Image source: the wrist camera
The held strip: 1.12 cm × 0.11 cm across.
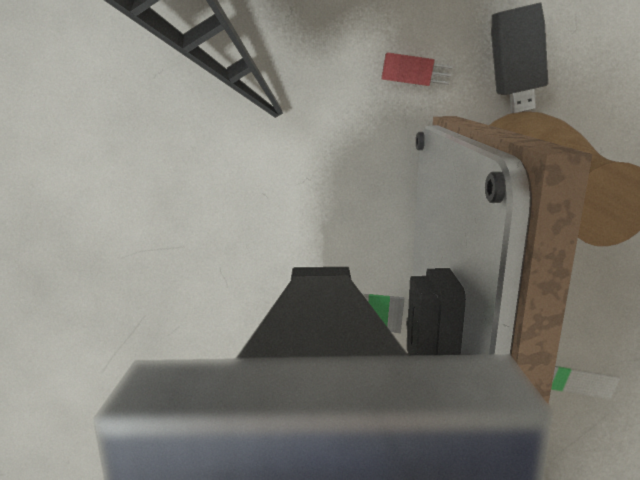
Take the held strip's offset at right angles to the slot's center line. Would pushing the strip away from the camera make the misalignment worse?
Yes
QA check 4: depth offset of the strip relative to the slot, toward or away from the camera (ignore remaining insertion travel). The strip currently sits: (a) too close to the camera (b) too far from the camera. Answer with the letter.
b
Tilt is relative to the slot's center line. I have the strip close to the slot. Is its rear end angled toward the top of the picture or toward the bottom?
Top
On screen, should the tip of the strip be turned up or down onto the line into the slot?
up
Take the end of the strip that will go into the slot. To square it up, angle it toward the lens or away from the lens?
Away from the lens
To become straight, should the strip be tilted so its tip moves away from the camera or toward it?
It should be tilted so its tip moves away from the camera.
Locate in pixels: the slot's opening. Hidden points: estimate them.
(412, 324)
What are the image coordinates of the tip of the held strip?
(402, 315)
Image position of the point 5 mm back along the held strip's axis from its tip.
(384, 313)
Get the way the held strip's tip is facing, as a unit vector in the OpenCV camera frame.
[0.99, 0.08, -0.13]
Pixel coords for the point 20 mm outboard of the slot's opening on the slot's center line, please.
(339, 326)
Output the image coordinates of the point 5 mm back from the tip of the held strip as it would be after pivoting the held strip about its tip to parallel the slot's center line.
(385, 315)
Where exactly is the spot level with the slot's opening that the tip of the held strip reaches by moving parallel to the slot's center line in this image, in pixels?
(408, 315)
